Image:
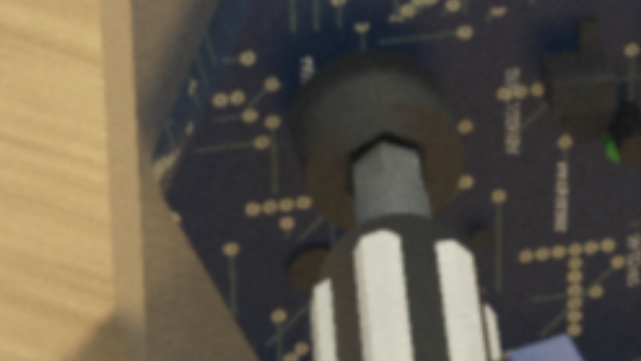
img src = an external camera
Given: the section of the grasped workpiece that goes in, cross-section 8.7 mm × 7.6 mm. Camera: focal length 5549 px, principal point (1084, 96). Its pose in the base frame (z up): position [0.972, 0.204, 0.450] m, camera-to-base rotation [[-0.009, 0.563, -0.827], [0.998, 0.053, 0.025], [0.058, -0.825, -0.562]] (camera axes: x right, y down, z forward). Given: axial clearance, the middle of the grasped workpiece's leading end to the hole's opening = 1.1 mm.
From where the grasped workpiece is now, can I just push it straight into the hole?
No. Swing the grasped workpiece's back end 5.0 degrees to the right and 14.6 degrees further from the camera, pivoting on its tip. Roll it 9.5 degrees clockwise, as seen from its back end. Then guide it straight in.
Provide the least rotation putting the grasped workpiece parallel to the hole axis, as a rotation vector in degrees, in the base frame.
[-4, 12, 9]
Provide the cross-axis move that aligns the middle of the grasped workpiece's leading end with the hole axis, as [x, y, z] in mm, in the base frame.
[0.0, -0.1, 0.0]
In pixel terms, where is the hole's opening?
(385, 168)
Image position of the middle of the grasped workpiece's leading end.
(388, 173)
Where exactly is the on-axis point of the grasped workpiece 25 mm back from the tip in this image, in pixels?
(396, 256)
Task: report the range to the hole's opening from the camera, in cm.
66.9 cm
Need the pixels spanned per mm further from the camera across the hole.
6.7
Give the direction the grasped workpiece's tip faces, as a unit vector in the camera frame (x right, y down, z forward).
[-0.16, -0.37, 0.92]
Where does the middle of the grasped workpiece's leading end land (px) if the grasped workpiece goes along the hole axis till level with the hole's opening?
(386, 168)
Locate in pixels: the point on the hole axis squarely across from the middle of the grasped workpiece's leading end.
(387, 173)
